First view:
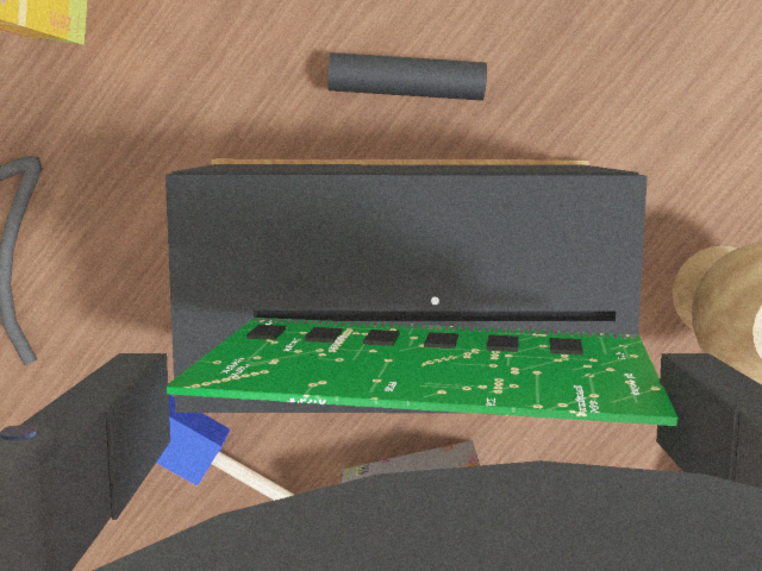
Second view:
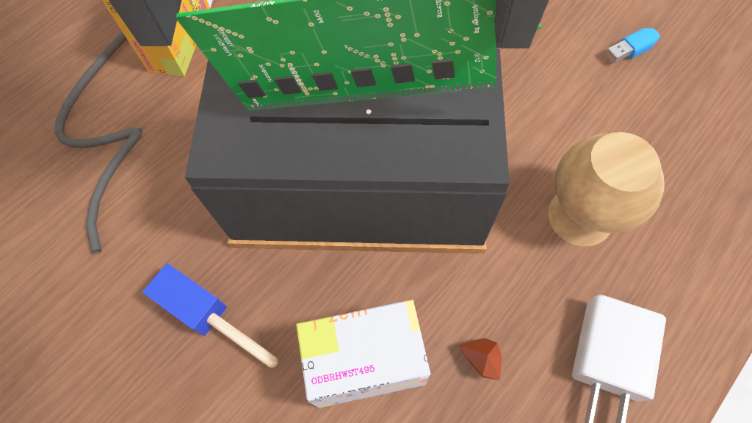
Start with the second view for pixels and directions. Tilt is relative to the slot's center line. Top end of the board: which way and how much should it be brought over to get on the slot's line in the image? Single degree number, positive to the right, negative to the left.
10°
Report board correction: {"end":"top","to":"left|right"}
{"end":"top","to":"right"}
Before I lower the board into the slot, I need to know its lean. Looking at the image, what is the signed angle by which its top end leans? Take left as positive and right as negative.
10°
